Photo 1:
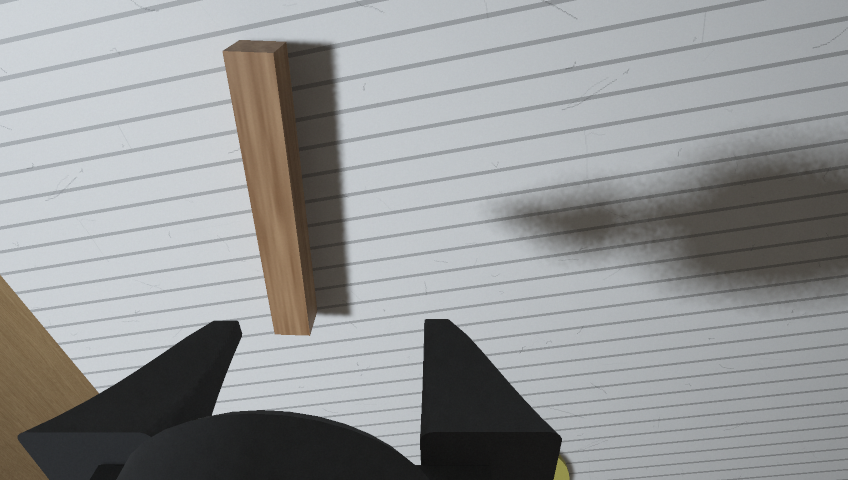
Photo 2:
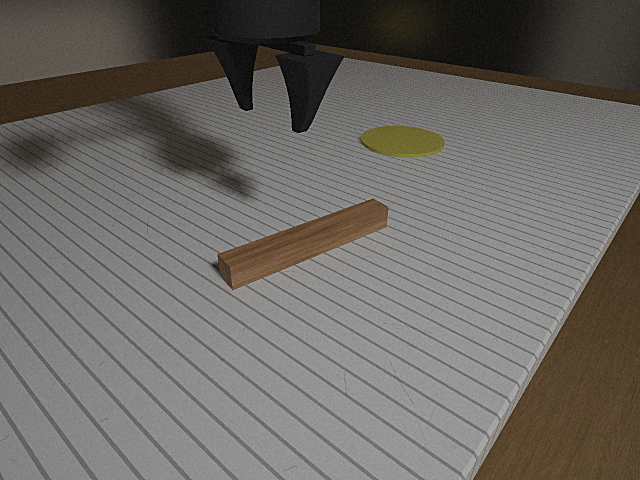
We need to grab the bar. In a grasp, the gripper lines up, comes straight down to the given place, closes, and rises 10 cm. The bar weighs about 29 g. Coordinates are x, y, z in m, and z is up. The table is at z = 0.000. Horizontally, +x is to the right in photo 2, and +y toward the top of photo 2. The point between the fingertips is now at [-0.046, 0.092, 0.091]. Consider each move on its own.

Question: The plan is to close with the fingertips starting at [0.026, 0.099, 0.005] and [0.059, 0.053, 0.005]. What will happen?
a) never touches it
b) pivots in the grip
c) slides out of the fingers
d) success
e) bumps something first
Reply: e

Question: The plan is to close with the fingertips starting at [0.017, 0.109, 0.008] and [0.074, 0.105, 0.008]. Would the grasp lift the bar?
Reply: No.

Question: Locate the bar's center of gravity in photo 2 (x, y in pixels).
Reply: [310, 239]
